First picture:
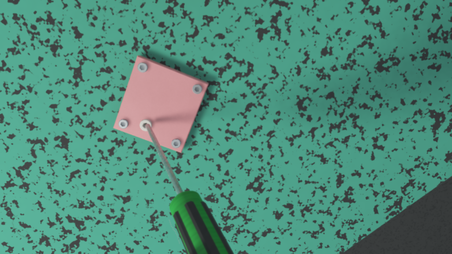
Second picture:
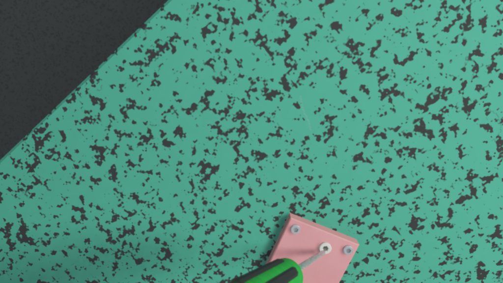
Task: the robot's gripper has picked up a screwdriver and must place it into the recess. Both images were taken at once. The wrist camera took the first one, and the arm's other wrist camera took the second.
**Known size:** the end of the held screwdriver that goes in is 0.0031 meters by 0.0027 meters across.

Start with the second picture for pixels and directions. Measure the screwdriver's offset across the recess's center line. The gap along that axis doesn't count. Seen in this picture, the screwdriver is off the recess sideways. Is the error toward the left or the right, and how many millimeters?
Toward the left, 2 mm
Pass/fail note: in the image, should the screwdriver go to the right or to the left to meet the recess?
To the right
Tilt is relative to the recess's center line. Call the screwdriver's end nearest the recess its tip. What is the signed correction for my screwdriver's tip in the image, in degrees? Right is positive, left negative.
-15°
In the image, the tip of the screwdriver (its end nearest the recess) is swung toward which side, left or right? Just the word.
right
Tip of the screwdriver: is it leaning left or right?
Right.
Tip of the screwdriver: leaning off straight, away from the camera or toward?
Away
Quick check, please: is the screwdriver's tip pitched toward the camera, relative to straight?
No
